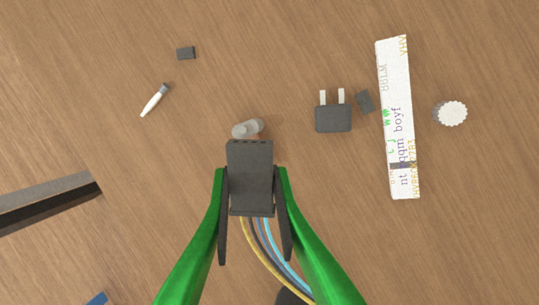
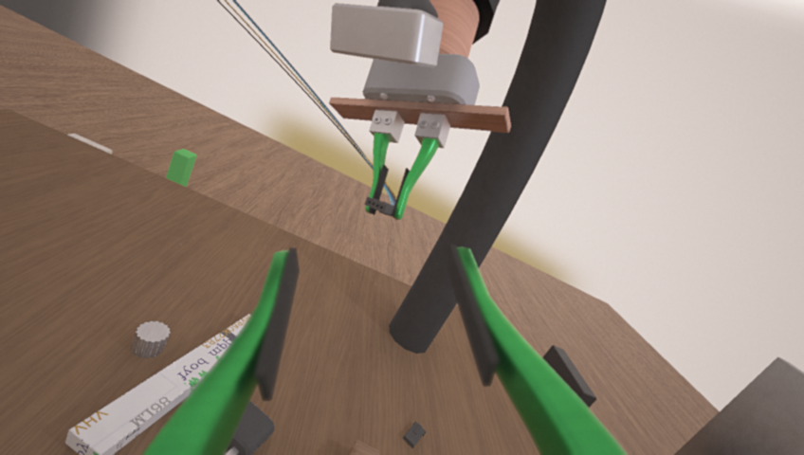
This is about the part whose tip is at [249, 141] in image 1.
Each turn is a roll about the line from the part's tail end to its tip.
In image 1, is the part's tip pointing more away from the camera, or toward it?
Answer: Toward
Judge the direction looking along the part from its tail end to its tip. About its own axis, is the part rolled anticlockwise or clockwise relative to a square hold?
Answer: Anticlockwise
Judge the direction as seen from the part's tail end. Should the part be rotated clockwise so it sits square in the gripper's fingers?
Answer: Yes
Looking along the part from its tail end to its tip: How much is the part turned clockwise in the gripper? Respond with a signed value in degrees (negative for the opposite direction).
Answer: -11.5
